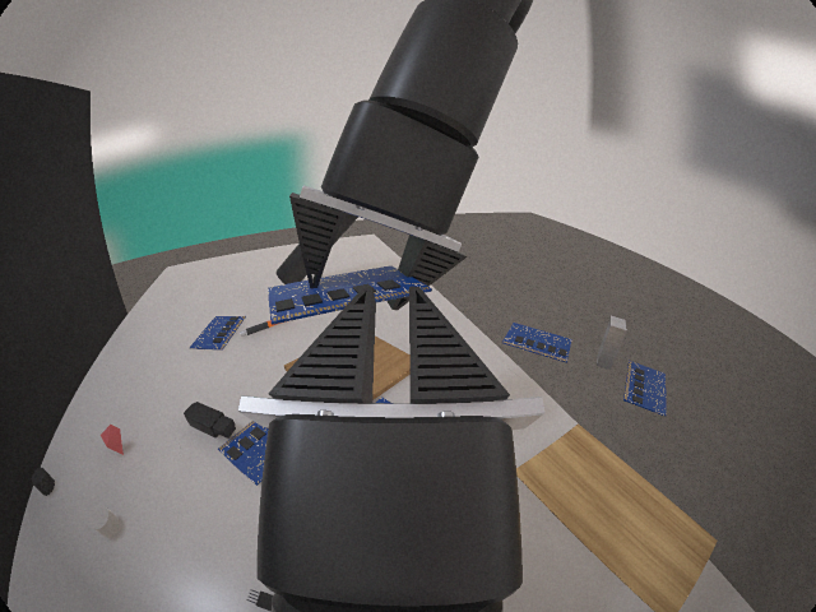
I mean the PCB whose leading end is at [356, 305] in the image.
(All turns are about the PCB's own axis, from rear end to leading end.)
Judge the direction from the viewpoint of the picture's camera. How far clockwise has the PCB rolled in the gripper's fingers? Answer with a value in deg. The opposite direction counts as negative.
-24
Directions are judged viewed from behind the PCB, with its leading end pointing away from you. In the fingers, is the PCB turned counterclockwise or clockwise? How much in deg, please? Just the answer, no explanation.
24° clockwise
